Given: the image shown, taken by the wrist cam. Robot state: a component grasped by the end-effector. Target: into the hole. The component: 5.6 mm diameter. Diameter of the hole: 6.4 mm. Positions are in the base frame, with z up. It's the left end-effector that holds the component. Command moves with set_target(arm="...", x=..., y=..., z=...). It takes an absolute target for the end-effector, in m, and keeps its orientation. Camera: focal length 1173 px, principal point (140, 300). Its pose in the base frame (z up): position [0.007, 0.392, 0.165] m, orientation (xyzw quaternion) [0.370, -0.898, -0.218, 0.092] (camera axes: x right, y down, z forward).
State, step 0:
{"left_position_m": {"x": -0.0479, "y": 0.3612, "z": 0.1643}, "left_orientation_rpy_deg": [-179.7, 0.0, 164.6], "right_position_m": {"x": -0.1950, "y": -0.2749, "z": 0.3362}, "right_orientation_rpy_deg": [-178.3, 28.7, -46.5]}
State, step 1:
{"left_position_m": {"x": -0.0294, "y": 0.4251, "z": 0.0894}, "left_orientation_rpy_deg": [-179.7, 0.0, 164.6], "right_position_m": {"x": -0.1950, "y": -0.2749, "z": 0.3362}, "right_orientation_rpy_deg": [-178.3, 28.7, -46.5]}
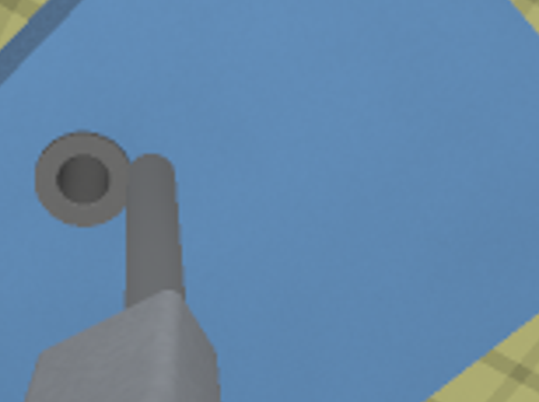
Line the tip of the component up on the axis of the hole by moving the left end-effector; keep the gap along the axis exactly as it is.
set_target(arm="left", x=-0.0264, y=0.4338, z=0.0894)
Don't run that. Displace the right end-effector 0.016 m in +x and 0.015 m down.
set_target(arm="right", x=-0.1790, y=-0.2749, z=0.3212)
